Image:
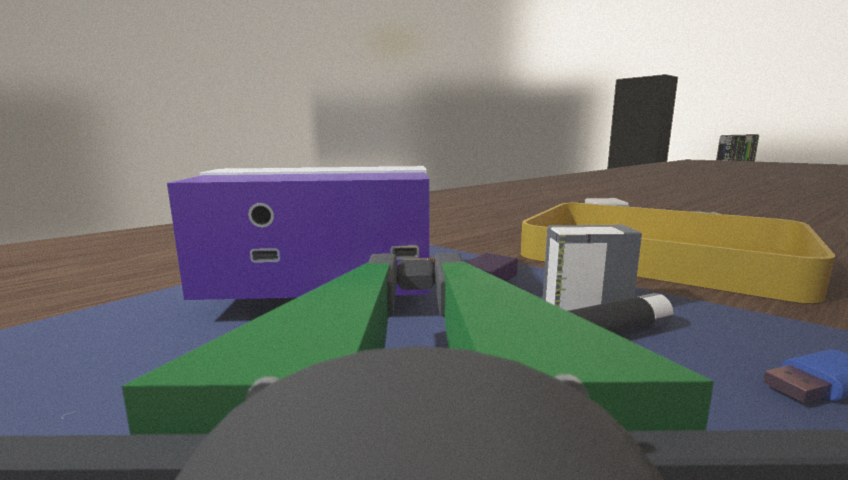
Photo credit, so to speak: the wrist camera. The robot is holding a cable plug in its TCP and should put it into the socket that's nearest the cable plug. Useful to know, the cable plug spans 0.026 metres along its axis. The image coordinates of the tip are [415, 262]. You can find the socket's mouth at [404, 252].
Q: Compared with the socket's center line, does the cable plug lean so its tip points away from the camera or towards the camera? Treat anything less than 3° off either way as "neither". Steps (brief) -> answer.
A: If it were straight, the cable plug would be seen about 17° from end-on
It's seen about 16° from end-on
Its rear end leans 17 - 16 = 1° towards the camera, so its tip points away from the camera
Answer: neither

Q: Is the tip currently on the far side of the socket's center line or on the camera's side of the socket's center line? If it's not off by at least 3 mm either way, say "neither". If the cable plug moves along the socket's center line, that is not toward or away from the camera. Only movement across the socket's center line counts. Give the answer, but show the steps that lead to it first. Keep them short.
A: Tip at [415, 262], socket at [404, 252]
Gap along the axis ≈ 10.0 mm
Pushed straight in, it lands at [414, 256]
Its miss has a component of 5.0 px away from the camera
Scale that way ≈ 2.16 px/mm
Offset = 5.0 / 2.16 = 2.3 mm
Answer: neither
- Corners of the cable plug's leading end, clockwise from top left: [402, 258], [428, 257], [428, 267], [403, 267]
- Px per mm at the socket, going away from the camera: 2.2
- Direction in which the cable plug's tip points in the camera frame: [0.00, -0.22, 0.98]
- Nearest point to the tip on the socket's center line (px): [405, 258]
